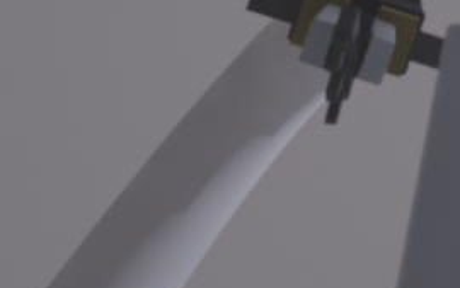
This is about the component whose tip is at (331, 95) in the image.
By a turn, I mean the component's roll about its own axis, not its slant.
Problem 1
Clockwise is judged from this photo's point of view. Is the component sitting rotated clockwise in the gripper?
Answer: No
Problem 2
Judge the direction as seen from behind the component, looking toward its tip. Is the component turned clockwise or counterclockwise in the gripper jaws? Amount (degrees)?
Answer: Clockwise, 14°
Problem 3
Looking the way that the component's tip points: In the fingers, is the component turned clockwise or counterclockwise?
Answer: Clockwise
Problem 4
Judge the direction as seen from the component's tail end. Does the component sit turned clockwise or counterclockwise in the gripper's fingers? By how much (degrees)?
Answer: Clockwise, 14°
